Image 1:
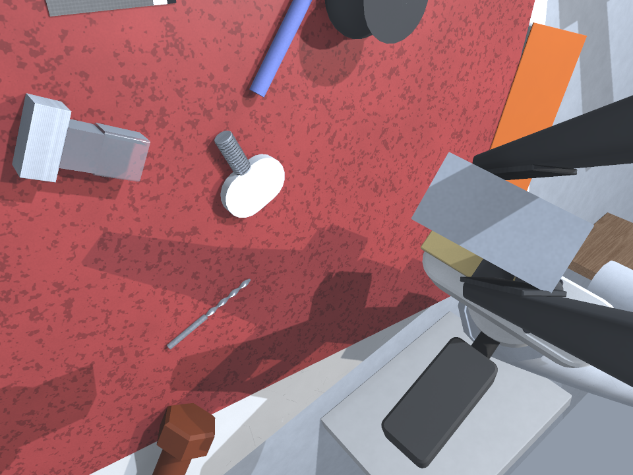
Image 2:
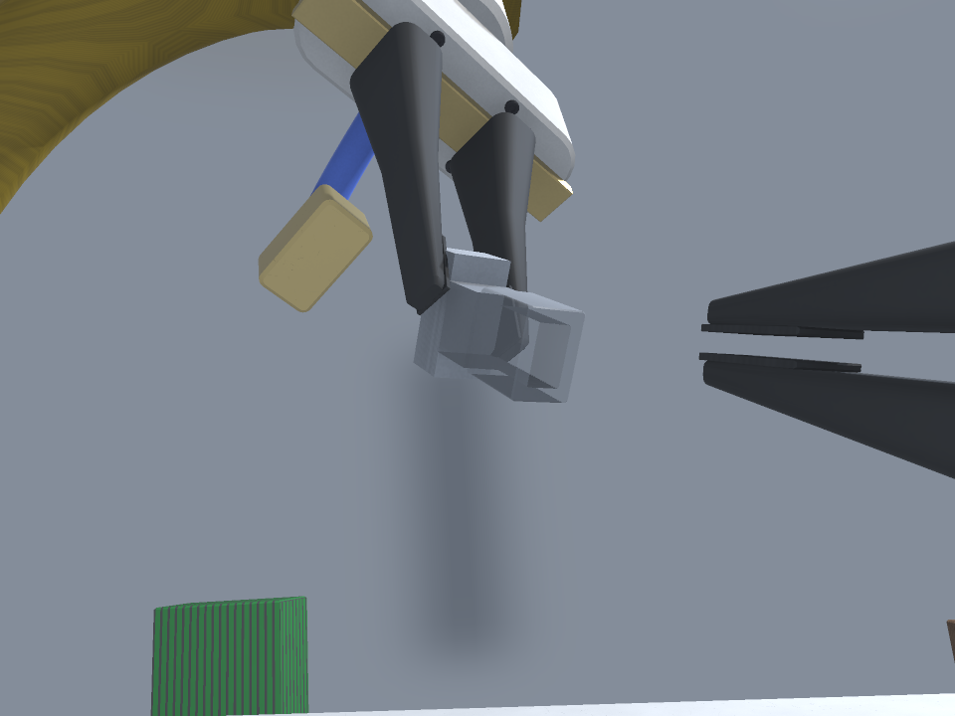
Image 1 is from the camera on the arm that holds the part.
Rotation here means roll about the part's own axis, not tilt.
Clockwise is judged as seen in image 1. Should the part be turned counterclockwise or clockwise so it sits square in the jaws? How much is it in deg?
25° counterclockwise

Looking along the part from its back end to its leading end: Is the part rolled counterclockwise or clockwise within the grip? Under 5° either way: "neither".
Clockwise

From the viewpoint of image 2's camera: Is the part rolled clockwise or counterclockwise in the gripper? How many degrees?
25° counterclockwise

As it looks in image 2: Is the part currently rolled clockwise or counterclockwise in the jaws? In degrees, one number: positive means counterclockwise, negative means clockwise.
25
